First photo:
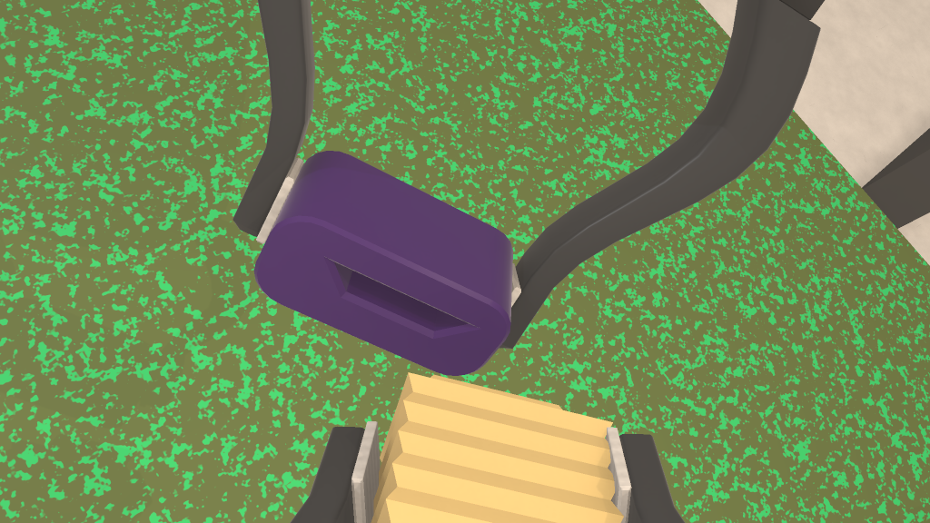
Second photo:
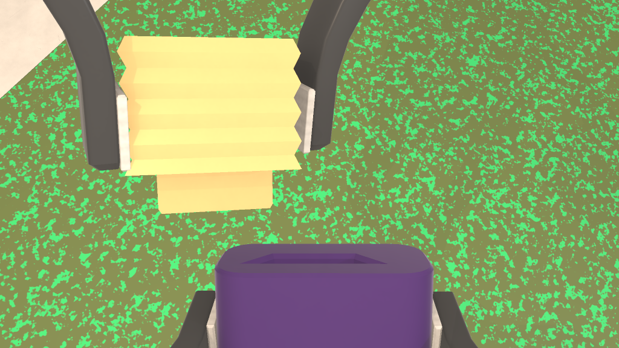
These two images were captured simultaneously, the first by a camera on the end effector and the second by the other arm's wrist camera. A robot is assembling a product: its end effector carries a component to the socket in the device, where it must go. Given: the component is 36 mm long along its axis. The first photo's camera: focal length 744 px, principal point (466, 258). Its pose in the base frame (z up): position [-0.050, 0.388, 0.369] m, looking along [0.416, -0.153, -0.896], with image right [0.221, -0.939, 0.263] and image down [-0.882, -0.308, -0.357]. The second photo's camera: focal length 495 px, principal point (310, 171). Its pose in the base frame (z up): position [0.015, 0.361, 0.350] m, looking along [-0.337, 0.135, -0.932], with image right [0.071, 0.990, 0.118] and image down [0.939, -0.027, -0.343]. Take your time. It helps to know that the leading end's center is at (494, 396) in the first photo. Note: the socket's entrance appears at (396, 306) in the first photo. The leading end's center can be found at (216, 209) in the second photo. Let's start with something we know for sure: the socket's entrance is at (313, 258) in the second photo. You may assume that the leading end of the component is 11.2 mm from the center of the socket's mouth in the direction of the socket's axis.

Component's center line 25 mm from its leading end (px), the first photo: (487, 520)
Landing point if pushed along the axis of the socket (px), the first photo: (496, 352)
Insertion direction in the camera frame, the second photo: [0.01, 0.99, 0.15]
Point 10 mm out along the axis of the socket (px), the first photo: (387, 344)
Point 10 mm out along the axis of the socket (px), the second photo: (313, 214)
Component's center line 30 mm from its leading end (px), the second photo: (211, 71)

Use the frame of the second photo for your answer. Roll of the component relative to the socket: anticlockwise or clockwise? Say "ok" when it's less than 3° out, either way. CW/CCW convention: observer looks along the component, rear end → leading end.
Anticlockwise
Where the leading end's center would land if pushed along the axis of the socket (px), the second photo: (218, 258)

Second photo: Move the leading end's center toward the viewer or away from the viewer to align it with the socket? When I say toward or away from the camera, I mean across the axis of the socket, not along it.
Toward

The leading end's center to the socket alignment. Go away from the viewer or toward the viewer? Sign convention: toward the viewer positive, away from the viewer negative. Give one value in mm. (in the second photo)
3

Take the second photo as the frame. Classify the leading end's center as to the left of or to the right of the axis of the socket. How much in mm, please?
Left, 21 mm
